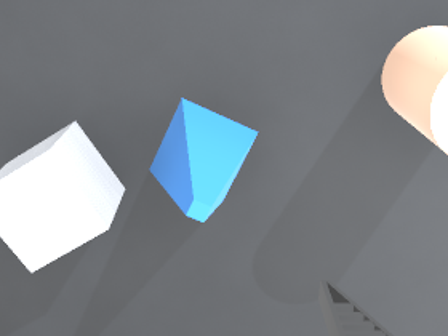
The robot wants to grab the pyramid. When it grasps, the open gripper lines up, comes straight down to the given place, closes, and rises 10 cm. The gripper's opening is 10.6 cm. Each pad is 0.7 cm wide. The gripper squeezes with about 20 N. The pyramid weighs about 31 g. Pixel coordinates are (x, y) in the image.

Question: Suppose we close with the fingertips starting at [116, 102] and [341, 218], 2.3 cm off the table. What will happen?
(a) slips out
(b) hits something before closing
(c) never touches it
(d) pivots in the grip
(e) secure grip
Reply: e
